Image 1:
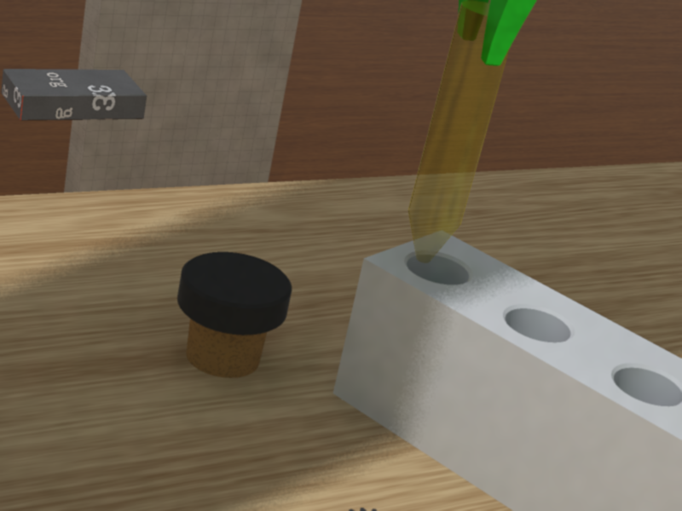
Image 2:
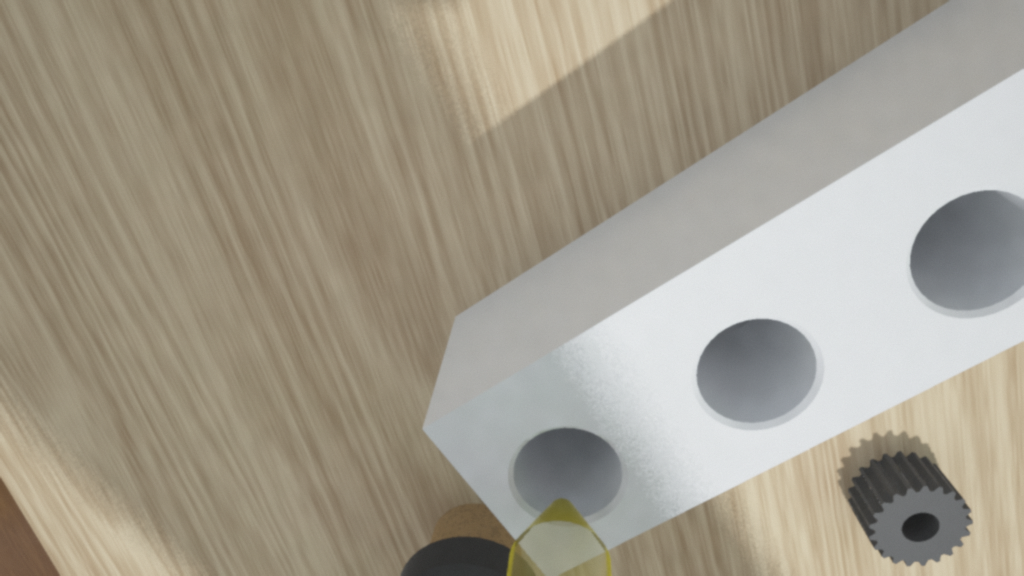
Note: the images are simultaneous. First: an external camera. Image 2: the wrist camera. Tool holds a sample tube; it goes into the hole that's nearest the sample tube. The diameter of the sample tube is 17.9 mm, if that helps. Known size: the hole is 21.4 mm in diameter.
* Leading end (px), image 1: [422, 260]
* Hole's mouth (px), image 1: [438, 267]
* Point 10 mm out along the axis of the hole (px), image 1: [445, 240]
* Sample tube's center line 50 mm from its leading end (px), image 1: [460, 120]
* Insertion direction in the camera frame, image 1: [-0.19, 0.87, 0.44]
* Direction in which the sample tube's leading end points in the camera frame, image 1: [-0.21, 0.89, 0.40]
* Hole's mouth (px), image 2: [567, 477]
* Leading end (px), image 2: [562, 507]
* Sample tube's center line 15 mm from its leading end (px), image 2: [560, 559]
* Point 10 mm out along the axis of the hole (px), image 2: [568, 510]
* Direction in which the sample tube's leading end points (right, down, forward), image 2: [0.10, -0.34, 0.93]
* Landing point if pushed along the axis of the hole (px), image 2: [562, 501]
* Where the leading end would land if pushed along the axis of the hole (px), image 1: [421, 264]
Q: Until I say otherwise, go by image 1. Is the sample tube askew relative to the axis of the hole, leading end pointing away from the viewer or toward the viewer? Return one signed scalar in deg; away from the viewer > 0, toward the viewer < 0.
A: -3
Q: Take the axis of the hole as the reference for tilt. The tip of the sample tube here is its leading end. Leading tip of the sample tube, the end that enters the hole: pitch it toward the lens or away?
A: Away
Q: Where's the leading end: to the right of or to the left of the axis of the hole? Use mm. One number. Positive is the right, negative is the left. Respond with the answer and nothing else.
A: -6
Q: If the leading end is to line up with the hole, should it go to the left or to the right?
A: Right
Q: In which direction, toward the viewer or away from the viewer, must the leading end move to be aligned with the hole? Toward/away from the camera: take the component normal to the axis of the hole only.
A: Away
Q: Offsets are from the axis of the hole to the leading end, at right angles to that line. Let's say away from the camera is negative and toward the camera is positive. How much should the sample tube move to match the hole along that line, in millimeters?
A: -1 mm
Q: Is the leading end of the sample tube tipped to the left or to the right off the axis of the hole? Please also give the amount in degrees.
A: Left, 1 degree
